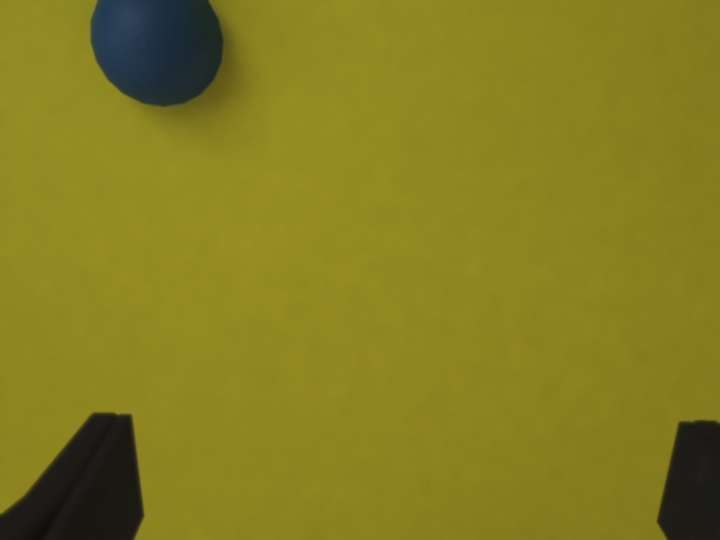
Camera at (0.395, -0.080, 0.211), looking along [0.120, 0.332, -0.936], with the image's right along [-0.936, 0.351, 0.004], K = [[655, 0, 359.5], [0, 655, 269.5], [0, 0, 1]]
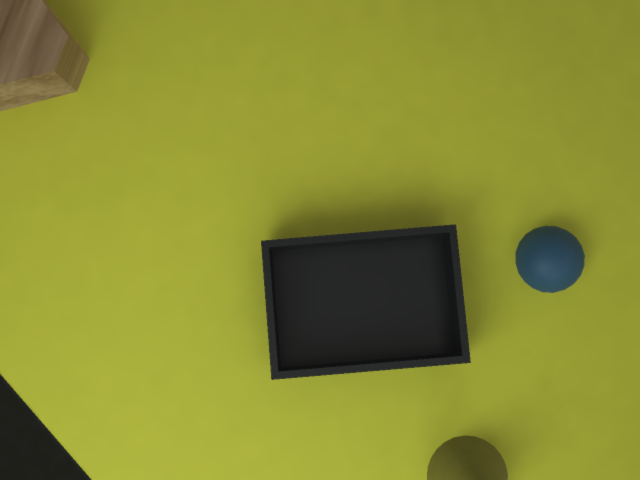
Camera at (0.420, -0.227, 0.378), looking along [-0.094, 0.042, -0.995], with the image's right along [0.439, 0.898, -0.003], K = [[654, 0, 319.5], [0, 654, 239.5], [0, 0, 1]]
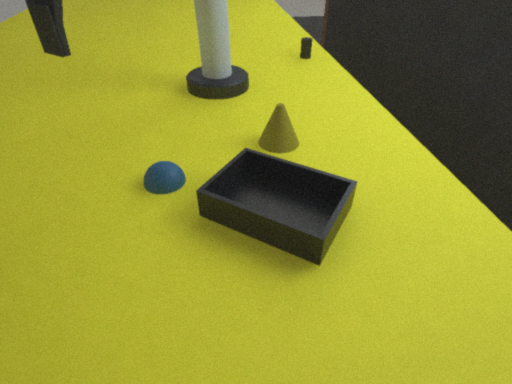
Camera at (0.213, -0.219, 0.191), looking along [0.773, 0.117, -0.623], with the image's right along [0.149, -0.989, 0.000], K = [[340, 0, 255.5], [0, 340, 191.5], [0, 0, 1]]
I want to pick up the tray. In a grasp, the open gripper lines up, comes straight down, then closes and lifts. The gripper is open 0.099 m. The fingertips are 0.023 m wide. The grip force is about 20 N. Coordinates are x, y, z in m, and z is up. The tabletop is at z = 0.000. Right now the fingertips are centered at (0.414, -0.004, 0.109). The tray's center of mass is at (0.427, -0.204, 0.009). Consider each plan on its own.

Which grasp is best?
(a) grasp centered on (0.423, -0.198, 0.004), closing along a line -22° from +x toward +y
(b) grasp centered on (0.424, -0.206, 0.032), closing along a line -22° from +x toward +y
(a)

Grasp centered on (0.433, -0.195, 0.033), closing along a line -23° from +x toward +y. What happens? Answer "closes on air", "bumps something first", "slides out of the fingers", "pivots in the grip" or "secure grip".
closes on air

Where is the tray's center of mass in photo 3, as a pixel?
(277, 202)
